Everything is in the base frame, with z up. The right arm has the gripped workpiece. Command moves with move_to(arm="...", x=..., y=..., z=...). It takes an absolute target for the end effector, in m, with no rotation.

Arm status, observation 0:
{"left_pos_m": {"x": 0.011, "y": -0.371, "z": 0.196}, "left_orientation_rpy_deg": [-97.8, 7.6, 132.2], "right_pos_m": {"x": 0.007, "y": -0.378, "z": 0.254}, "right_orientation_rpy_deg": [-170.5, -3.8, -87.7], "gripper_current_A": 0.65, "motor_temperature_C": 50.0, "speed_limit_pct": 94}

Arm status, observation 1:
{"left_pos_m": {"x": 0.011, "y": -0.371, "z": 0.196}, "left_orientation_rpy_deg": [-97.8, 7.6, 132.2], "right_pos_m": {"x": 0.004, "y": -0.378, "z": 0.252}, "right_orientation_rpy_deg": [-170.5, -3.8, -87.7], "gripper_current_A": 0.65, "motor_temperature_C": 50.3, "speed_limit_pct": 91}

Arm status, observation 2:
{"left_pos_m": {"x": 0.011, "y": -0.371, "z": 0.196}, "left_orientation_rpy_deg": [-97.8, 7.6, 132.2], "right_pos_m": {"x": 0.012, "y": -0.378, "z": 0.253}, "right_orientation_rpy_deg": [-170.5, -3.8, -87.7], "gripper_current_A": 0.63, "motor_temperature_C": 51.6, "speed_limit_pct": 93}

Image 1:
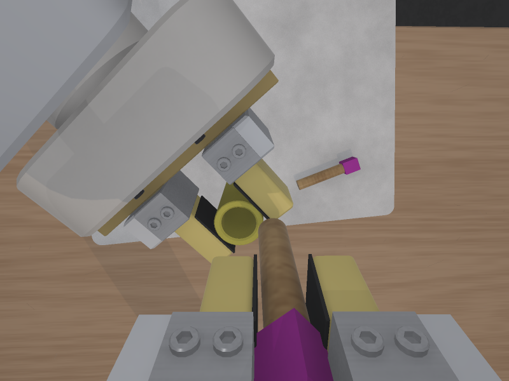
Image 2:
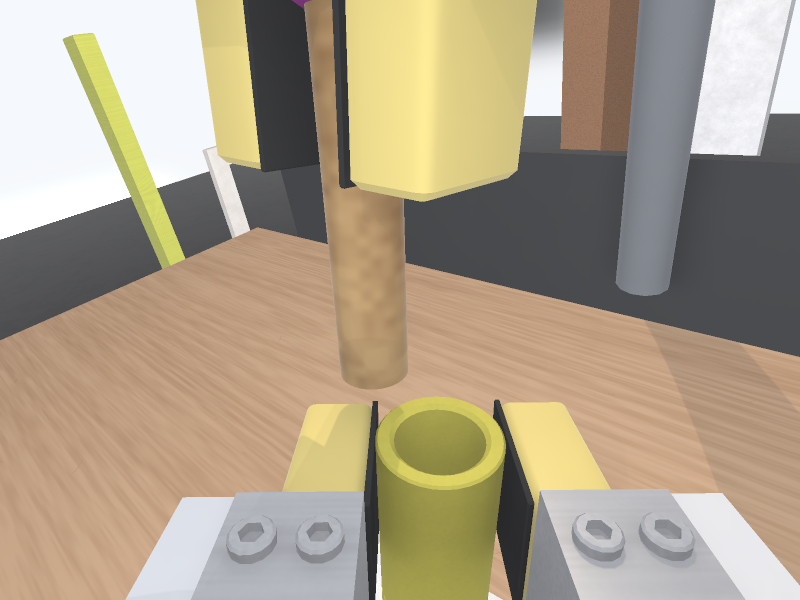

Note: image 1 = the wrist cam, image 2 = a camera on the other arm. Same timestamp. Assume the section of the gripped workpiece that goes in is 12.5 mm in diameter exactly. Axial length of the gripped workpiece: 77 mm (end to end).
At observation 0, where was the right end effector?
{"x": 0.007, "y": -0.378, "z": 0.254}

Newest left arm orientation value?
[-97.8, 7.6, 132.2]

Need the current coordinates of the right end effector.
{"x": 0.012, "y": -0.378, "z": 0.253}

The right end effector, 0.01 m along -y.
move_to(arm="right", x=0.012, y=-0.388, z=0.253)
